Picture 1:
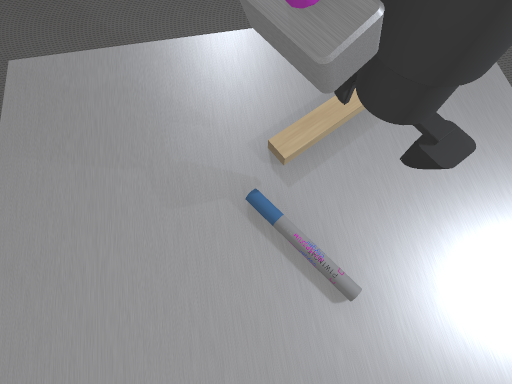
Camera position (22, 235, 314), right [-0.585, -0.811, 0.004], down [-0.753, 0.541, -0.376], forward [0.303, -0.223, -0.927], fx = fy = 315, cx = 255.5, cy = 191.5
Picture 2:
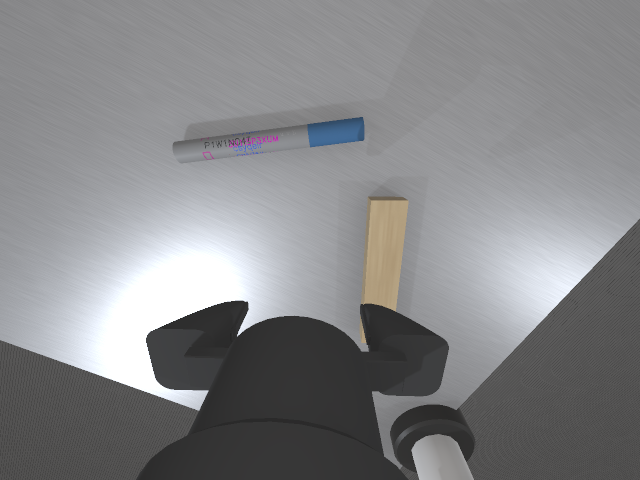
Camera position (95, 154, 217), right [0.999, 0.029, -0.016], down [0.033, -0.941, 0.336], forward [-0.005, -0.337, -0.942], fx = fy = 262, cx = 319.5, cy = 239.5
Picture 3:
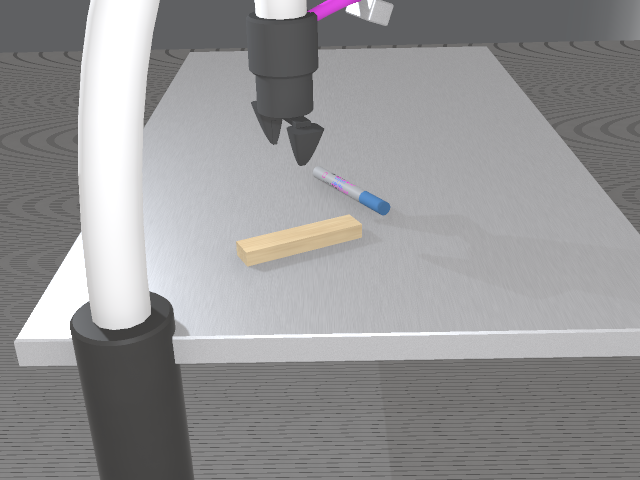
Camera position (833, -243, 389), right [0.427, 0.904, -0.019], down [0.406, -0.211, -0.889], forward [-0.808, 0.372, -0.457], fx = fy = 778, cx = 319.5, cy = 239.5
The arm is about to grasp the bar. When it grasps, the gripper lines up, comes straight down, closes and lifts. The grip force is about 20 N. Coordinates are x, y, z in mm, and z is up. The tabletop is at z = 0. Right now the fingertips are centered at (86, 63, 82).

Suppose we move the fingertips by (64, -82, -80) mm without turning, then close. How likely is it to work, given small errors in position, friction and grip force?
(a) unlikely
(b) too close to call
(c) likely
c
